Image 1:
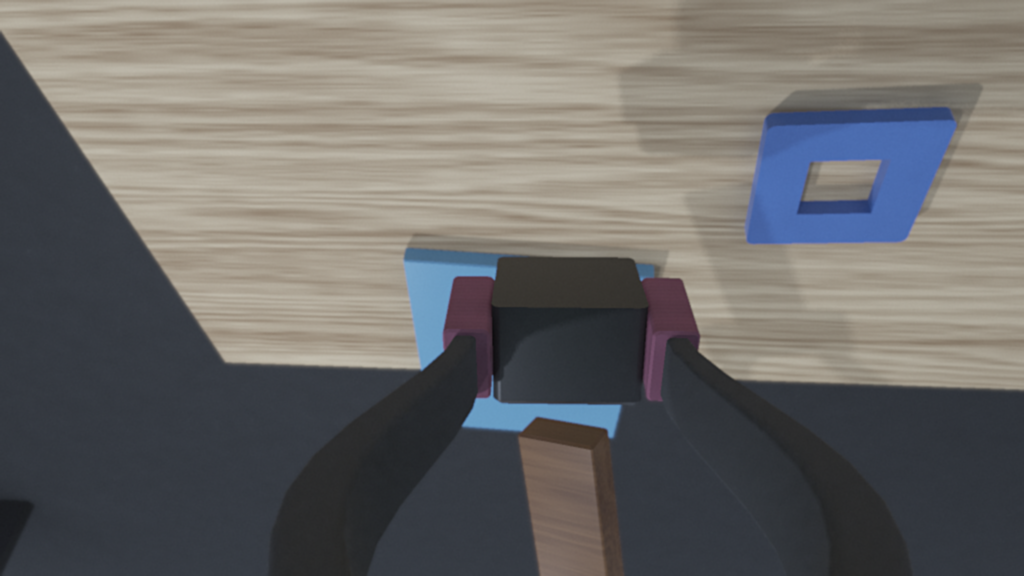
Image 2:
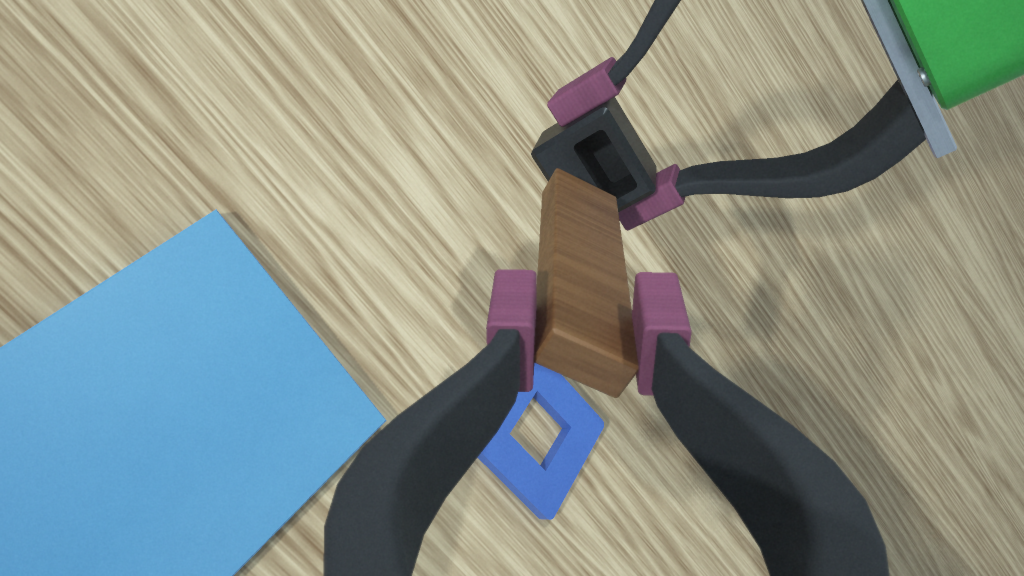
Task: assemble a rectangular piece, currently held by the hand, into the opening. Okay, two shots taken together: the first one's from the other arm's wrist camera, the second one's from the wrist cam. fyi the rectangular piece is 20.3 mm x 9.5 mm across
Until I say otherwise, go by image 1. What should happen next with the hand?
Tilt the rectangular piece's tail end 8° to the left and 3° away from the viewer, pivoting on its tip. Twist it 29° clockwise, as seen from its tail end. Move the rectangular piece 0.8 mm to the right and 7.3 mm toward the viewer. Then slide it straight in.

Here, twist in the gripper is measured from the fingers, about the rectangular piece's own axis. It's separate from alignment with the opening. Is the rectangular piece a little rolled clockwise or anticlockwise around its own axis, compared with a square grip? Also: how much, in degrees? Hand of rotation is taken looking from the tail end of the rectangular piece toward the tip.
27° clockwise
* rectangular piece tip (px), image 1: (562, 430)
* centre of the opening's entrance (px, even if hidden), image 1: (567, 385)
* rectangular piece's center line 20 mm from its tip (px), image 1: (571, 499)
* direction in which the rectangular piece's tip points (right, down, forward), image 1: [-0.14, -0.93, -0.34]
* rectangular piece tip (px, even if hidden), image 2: (579, 194)
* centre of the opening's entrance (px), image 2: (605, 166)
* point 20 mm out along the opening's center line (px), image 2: (600, 187)
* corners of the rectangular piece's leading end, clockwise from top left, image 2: (557, 169), (614, 197), (600, 219), (544, 192)
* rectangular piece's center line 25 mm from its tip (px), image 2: (580, 233)
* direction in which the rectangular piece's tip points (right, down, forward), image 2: [0.05, -0.52, 0.85]
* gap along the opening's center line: 16.7 mm
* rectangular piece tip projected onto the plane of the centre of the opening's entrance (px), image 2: (584, 177)
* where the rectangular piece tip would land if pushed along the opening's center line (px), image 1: (563, 369)

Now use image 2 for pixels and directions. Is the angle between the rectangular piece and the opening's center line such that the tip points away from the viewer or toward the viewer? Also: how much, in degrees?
3° toward

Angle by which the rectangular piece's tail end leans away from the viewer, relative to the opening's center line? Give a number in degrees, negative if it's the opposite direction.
3

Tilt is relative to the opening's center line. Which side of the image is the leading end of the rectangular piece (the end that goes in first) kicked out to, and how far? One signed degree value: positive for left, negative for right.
8°

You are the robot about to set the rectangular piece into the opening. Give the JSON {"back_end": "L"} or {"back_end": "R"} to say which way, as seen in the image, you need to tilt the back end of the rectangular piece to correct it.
{"back_end": "L"}
